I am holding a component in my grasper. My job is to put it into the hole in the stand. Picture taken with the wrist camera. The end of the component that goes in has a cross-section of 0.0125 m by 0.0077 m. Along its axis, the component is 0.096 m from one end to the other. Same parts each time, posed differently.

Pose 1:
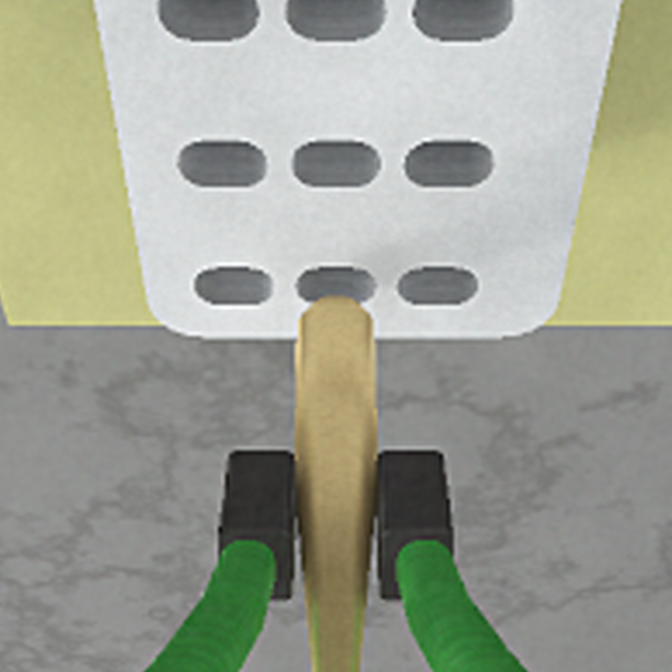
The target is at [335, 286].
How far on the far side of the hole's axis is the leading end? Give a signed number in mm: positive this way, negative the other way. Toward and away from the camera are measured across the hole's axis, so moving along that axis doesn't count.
0.0
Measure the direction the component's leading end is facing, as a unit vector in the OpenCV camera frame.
[0.00, -0.81, 0.59]

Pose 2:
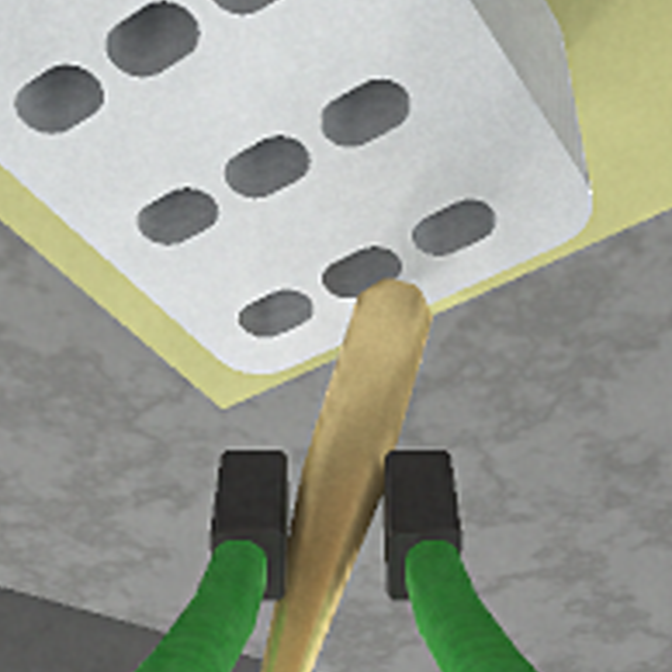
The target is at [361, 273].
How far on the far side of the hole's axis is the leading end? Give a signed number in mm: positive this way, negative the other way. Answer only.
1.4
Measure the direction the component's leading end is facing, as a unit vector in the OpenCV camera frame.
[0.26, -0.86, 0.43]

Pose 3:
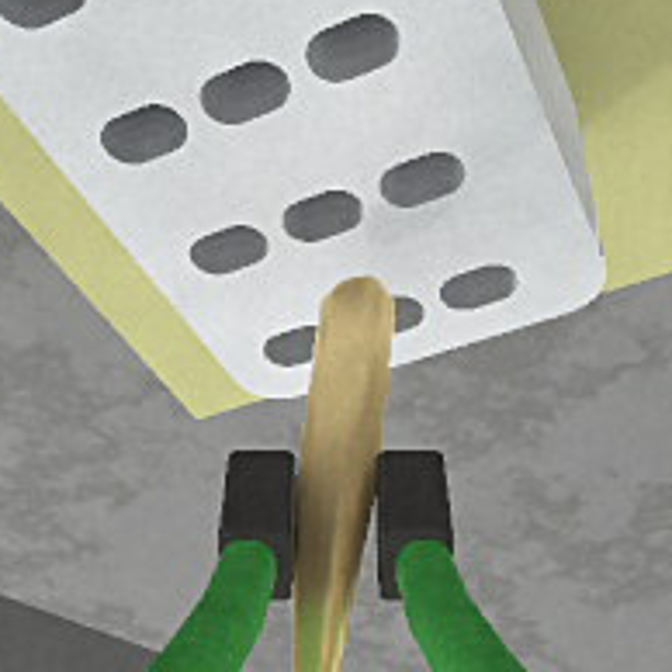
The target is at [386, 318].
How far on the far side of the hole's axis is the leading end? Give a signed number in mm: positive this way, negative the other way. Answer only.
-14.5
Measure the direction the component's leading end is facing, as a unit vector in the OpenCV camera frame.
[0.10, -0.88, 0.46]

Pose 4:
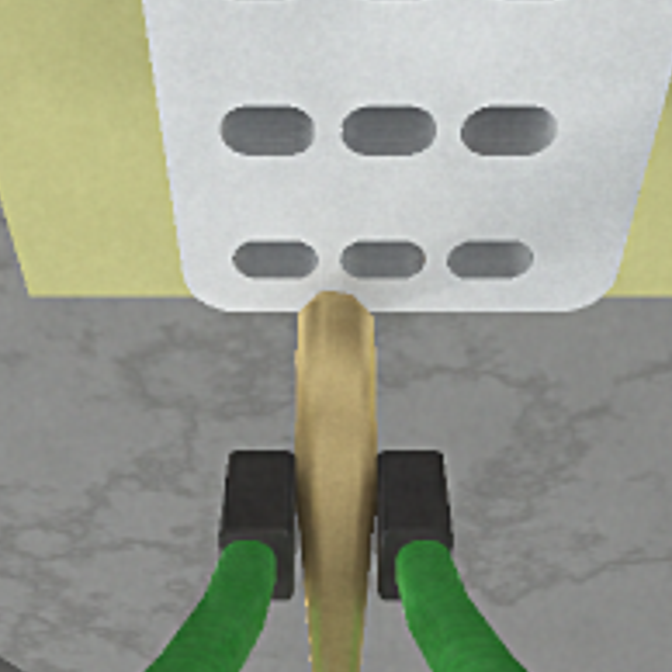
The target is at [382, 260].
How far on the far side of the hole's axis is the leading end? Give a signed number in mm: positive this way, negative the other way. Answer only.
8.6
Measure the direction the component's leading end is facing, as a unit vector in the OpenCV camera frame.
[0.00, -0.83, 0.56]

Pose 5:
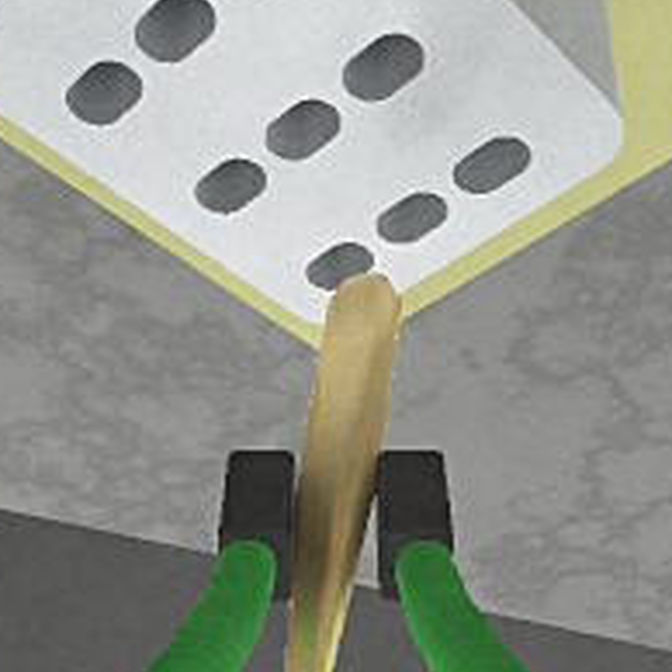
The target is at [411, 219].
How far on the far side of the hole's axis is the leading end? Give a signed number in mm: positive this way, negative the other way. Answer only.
-1.4
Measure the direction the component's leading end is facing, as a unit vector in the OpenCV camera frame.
[0.14, -0.89, 0.43]

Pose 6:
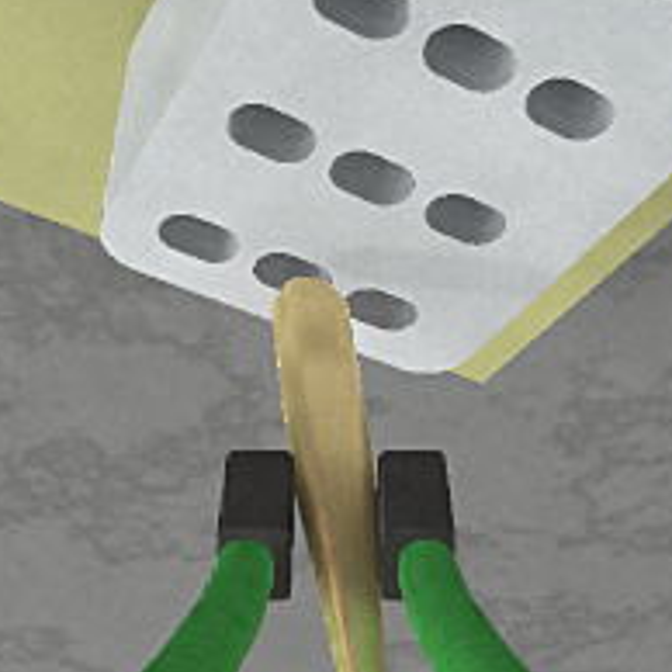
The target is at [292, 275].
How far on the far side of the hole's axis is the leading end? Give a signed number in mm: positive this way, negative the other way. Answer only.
-4.0
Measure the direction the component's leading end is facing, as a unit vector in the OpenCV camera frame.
[-0.13, -0.88, 0.46]

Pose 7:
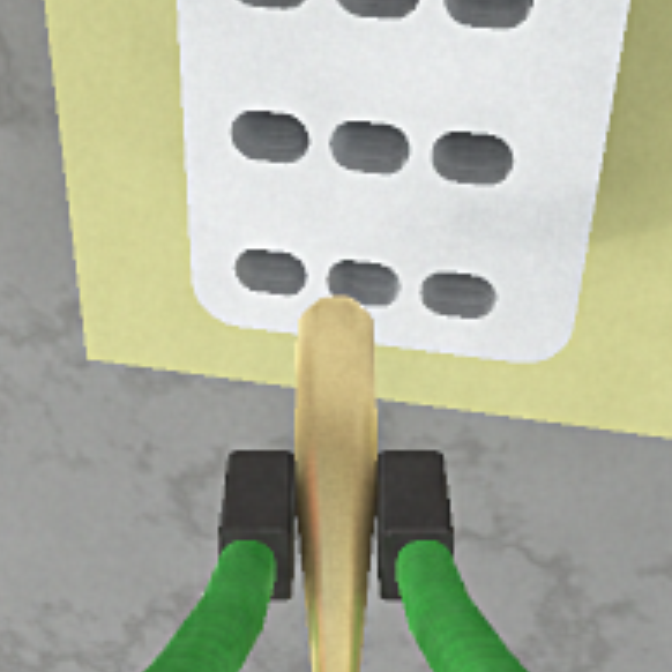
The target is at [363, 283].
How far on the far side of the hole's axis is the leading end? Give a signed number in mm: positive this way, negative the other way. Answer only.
-4.4
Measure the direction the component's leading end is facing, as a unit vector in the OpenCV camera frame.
[0.00, -0.81, 0.59]

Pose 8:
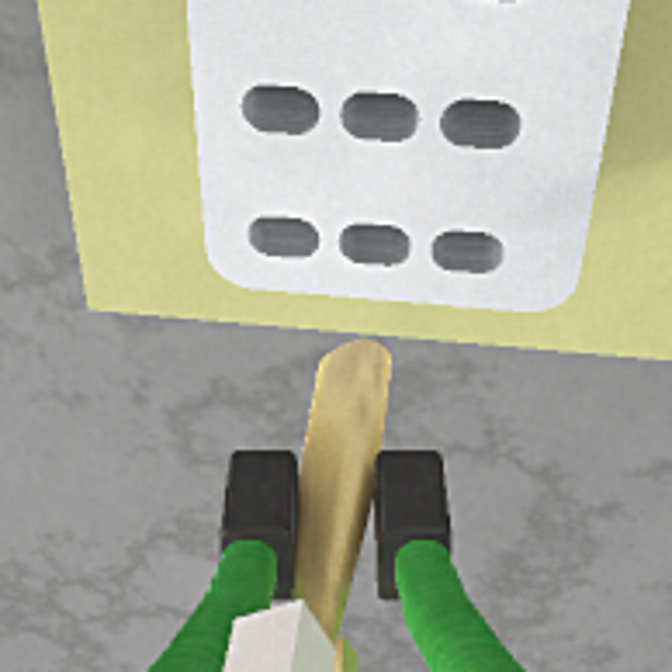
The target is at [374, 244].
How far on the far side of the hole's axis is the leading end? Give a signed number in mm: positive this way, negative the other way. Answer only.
4.1
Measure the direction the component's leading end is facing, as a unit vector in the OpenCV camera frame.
[0.09, -0.61, 0.79]
